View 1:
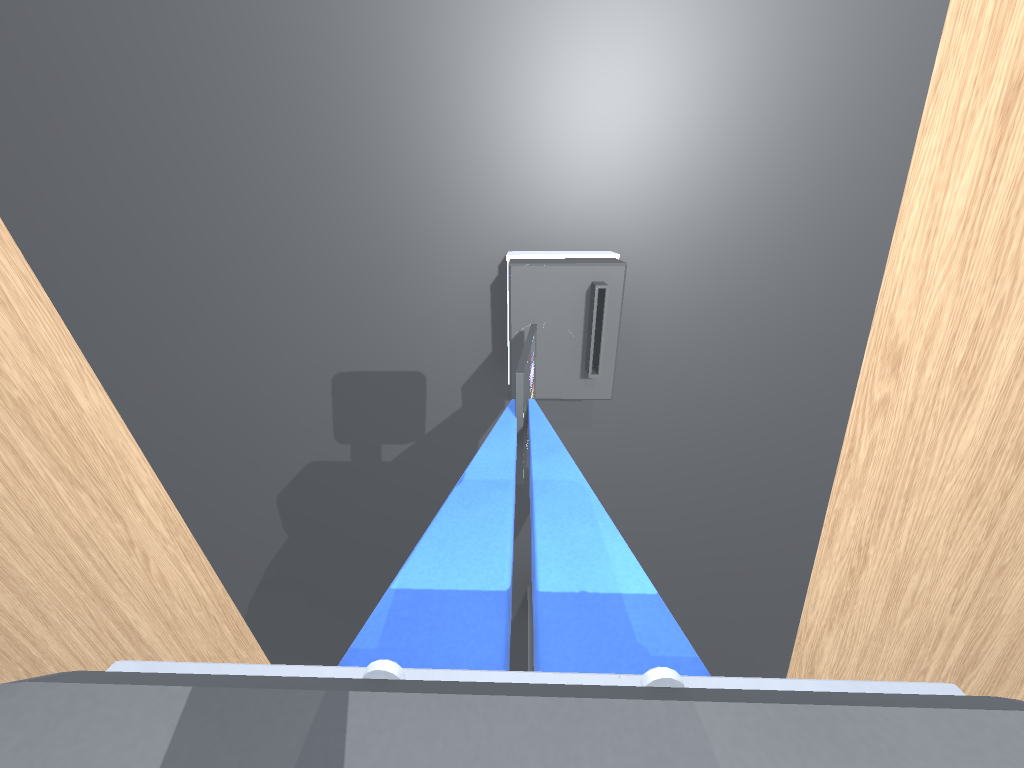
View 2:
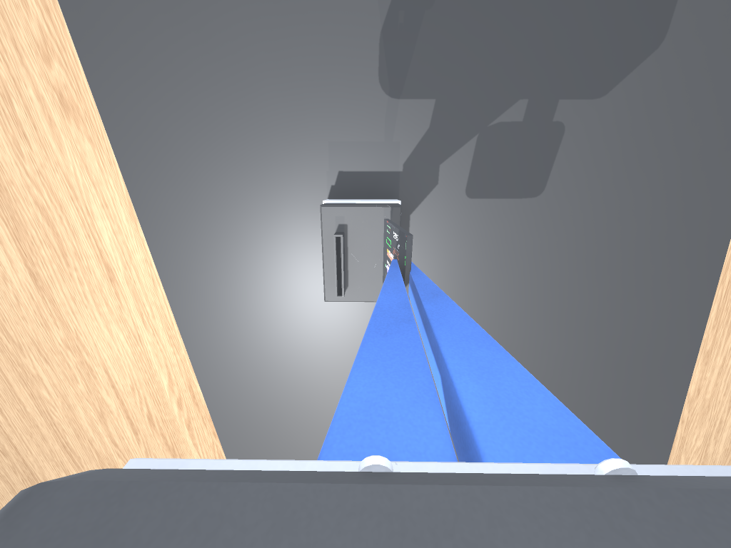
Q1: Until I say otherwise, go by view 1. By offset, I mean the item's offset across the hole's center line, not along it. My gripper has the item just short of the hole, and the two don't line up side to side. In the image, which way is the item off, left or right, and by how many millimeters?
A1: Left, 38.9 mm
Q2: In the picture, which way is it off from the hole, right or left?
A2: left
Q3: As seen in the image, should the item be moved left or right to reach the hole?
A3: Right
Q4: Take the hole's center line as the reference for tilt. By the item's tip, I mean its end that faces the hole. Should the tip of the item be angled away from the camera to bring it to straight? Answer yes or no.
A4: no
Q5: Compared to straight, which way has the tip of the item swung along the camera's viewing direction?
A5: Away from the camera
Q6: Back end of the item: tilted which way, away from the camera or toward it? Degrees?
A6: Toward the camera, 2°
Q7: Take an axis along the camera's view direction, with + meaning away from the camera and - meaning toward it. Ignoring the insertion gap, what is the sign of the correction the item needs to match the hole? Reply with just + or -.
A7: -
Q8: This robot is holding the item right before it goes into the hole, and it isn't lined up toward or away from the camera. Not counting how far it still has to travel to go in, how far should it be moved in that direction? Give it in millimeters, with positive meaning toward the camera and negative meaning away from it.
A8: +2.9 mm
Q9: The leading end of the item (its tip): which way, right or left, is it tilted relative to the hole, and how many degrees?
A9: Right, 5°
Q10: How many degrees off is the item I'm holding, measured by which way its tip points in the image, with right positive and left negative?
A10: 5°
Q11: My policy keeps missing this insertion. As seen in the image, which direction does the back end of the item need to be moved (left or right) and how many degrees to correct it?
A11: Right, 5 degrees
